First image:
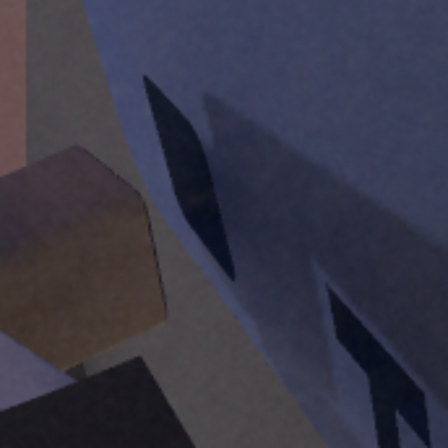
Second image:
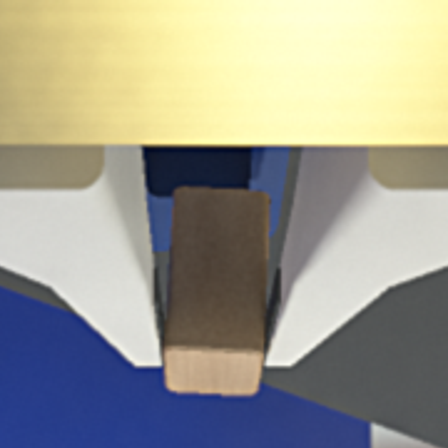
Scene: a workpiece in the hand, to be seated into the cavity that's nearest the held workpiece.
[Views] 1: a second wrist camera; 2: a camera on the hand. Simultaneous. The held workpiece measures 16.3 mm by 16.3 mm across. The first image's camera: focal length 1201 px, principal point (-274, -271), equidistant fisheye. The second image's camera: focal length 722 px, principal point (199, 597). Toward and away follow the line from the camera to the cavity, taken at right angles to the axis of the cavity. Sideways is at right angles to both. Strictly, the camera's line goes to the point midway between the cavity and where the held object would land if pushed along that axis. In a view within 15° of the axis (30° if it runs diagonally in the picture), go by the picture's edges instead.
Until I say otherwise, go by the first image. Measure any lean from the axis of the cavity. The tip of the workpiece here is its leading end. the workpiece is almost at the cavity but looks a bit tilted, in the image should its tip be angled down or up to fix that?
its tip should be angled down.
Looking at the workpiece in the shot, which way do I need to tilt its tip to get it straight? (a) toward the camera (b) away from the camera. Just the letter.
a
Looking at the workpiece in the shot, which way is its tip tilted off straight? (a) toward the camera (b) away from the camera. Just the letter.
b
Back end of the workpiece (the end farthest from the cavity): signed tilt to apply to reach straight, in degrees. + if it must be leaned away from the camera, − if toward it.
10°
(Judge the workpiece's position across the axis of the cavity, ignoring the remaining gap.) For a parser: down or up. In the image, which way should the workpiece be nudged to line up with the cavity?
up
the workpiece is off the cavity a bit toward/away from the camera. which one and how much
away, 3.7 mm
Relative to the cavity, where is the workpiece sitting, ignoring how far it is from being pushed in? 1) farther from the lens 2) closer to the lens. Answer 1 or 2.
1
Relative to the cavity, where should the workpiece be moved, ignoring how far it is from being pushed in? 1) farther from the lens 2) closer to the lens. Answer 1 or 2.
2
